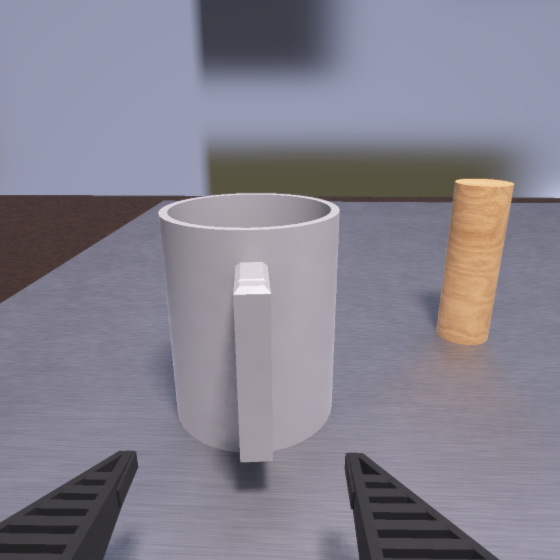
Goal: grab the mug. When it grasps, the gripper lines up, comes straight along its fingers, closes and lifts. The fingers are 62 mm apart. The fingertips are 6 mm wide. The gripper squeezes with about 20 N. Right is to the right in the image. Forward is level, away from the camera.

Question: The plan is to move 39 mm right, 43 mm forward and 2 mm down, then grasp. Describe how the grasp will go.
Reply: A finger hits the mug on the way in.

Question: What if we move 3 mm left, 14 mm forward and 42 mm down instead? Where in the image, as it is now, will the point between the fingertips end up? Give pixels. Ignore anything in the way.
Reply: (239, 526)

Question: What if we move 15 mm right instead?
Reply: (290, 459)

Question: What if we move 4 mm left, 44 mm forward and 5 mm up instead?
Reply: (239, 368)

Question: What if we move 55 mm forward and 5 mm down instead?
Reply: (251, 374)

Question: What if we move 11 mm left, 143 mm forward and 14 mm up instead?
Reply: (241, 264)

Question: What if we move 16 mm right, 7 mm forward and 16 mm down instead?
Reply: (293, 484)

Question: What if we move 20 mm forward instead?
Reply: (245, 418)
